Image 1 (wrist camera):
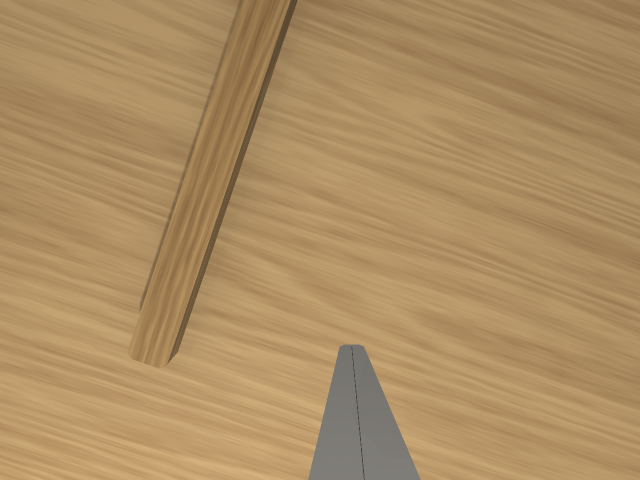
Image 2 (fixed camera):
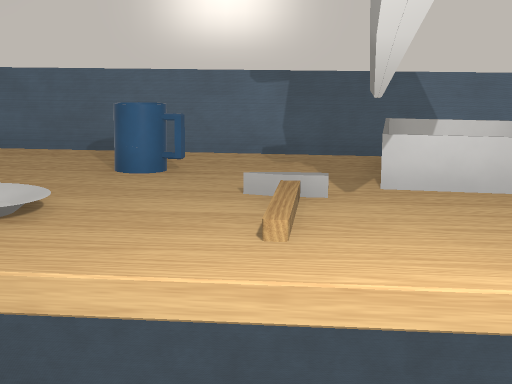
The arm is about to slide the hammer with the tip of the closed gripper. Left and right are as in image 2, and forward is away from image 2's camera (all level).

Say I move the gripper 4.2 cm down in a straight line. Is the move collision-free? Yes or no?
Yes
